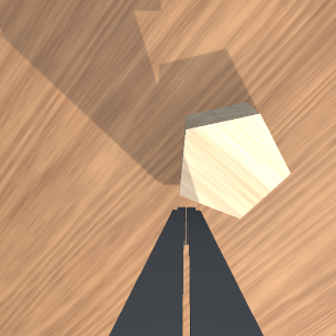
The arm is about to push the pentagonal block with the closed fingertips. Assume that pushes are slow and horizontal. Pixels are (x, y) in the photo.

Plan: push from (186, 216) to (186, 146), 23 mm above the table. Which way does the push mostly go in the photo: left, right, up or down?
up

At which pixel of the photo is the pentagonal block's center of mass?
(226, 156)

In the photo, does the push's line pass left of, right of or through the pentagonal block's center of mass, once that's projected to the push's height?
Left of it

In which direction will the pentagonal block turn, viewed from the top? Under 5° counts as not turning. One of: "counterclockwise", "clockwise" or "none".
clockwise
